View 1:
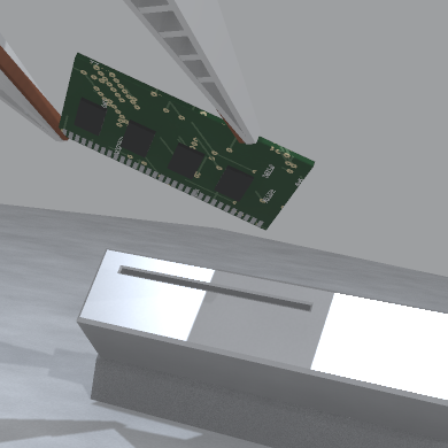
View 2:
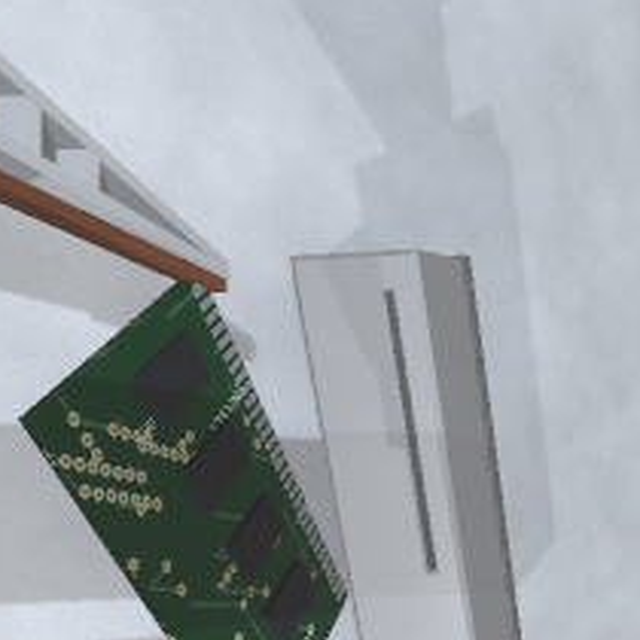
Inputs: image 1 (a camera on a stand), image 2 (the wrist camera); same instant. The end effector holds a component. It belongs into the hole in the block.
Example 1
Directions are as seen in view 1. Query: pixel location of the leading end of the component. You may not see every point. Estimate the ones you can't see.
(161,179)

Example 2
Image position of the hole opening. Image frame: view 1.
(211,287)

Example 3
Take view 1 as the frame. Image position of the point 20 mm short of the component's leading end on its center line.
(177,145)

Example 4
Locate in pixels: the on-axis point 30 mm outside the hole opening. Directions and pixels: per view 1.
(190,238)

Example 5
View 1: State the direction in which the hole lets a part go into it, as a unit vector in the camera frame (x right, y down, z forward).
[0.27, 0.62, 0.73]

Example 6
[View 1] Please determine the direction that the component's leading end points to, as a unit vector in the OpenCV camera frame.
[-0.17, 0.51, 0.84]

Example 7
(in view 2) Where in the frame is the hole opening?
(410,437)

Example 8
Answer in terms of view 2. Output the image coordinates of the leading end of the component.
(281,456)

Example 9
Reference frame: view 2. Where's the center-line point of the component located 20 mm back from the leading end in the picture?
(227,533)

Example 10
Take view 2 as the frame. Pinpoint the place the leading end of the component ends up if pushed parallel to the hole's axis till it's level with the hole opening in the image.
(419,422)

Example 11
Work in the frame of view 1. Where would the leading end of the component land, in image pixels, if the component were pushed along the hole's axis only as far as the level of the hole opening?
(204,278)

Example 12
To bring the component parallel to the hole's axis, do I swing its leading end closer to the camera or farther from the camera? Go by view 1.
closer

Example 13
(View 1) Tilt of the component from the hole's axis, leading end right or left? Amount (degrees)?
22° left

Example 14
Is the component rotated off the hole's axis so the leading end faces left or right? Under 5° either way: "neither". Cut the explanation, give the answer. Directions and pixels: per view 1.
left

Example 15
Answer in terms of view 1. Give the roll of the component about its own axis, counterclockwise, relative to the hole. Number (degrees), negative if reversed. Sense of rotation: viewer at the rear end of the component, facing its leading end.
-3

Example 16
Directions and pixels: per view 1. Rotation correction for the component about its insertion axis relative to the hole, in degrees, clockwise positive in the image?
-3

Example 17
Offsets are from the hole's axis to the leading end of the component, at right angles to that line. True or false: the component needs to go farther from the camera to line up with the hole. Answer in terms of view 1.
False

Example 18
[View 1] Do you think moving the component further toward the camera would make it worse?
No

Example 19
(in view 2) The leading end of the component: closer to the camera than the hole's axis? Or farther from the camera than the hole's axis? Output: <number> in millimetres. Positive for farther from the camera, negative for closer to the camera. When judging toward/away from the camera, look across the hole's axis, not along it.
-3.2

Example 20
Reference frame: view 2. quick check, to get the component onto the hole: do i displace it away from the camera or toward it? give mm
away from the camera, 3.2 mm
